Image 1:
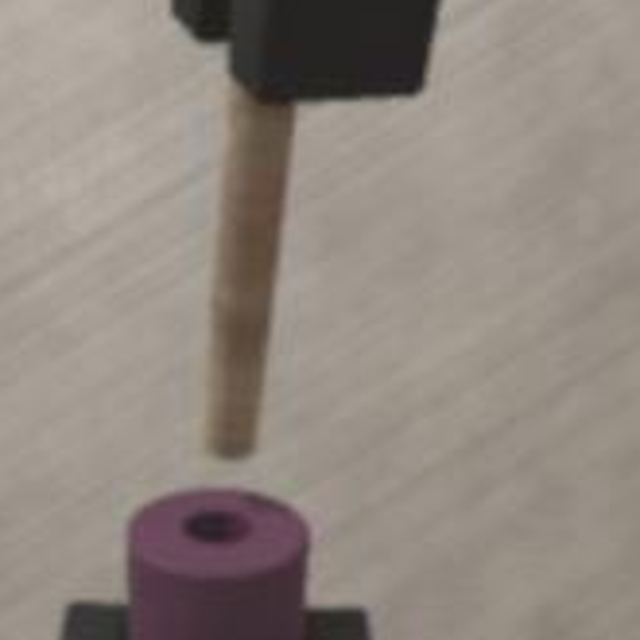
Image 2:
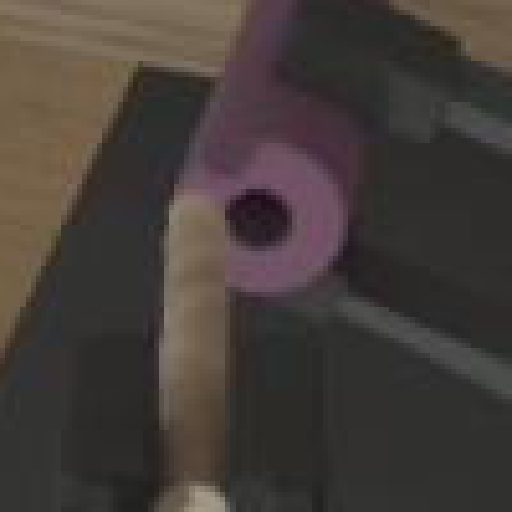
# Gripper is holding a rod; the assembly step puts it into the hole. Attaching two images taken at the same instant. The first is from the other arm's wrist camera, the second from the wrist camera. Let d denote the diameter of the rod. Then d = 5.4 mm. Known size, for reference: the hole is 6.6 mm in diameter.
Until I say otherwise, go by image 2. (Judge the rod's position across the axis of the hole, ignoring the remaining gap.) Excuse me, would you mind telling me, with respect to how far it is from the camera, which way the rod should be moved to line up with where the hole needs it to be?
Farther from the camera
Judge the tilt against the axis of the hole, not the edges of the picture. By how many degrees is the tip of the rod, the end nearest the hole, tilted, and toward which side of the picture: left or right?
9.0° to the left
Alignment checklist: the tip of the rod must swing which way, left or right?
right
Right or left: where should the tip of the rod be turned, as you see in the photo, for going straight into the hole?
right
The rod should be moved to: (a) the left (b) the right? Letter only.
b
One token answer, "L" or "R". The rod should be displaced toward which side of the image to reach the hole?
R
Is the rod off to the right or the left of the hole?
It's off to the left.
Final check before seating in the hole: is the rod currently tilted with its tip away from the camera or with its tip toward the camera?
It is tilted with its tip 2.6° away from the camera.
